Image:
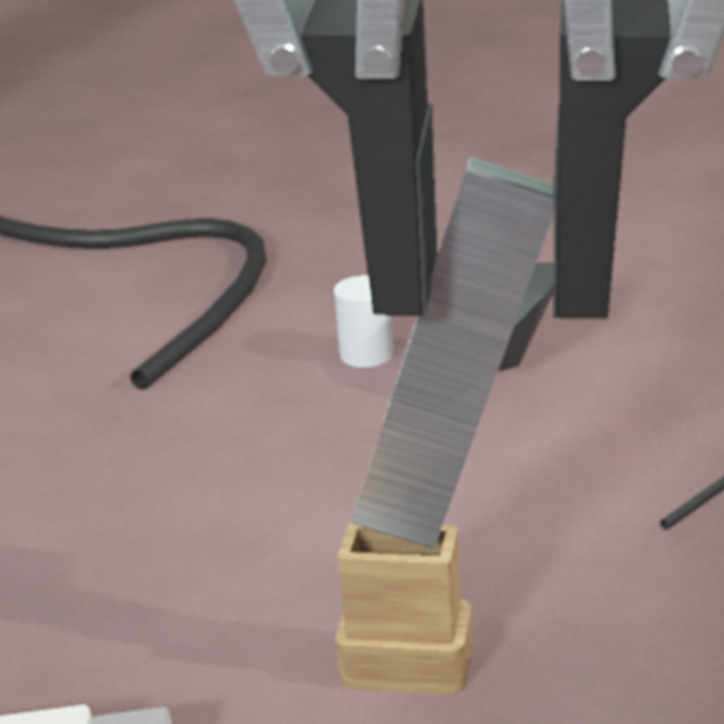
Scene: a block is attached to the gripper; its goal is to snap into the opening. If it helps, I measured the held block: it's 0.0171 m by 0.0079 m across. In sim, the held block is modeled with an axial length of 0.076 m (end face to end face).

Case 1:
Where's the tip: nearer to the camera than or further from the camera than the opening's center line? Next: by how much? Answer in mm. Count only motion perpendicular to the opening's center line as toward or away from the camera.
1 mm further
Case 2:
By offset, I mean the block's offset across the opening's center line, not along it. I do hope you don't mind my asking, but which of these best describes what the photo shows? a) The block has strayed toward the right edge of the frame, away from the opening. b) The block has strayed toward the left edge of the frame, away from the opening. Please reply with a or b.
b
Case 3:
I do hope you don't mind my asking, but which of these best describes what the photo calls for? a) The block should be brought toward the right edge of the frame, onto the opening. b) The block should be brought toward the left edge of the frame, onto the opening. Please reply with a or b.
a
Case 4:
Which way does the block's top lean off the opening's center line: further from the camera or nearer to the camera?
further
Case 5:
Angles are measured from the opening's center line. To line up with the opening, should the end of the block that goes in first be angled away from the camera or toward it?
away
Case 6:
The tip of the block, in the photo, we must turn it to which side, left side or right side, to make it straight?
right
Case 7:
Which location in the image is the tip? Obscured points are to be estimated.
(394, 527)
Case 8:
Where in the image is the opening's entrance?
(398, 541)
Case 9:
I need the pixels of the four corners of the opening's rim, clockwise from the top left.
(357, 527), (446, 530), (440, 556), (349, 552)
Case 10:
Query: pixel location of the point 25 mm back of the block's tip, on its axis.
(430, 420)
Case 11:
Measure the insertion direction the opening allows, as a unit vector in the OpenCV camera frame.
[0.04, 0.85, 0.52]
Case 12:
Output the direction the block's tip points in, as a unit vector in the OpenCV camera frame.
[-0.30, 0.85, 0.44]
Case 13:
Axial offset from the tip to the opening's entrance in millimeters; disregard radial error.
3 mm
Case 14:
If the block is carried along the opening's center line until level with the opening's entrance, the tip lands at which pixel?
(395, 540)
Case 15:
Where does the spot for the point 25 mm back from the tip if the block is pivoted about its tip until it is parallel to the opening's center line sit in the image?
(386, 419)
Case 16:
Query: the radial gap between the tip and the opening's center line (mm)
1
